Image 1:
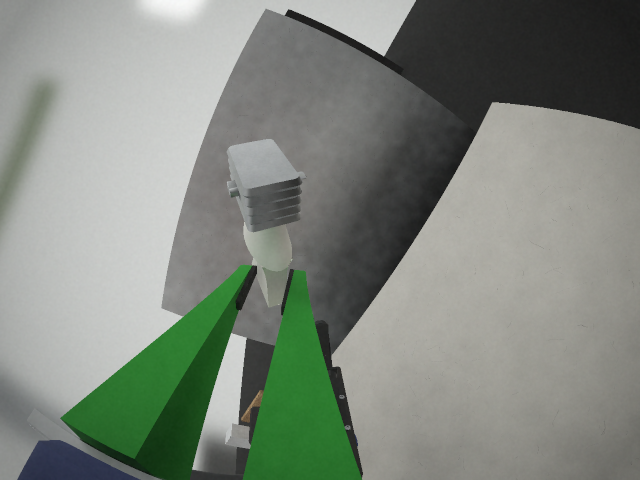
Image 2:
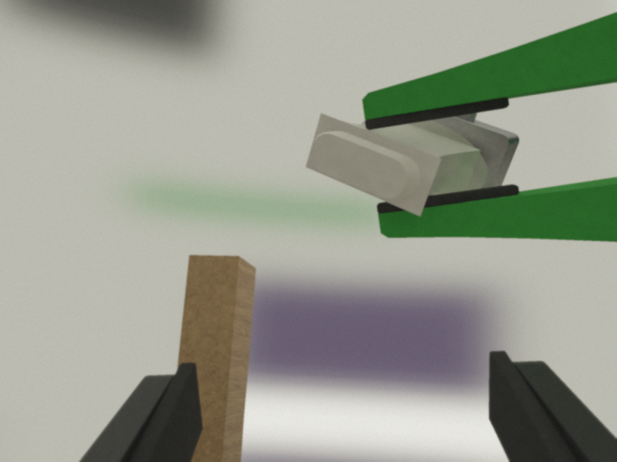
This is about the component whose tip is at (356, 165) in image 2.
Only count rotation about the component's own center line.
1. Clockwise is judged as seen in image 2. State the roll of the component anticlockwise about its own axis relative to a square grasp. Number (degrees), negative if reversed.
-28
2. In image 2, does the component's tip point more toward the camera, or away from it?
Toward
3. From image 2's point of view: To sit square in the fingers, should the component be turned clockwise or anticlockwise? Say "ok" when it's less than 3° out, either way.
Anticlockwise
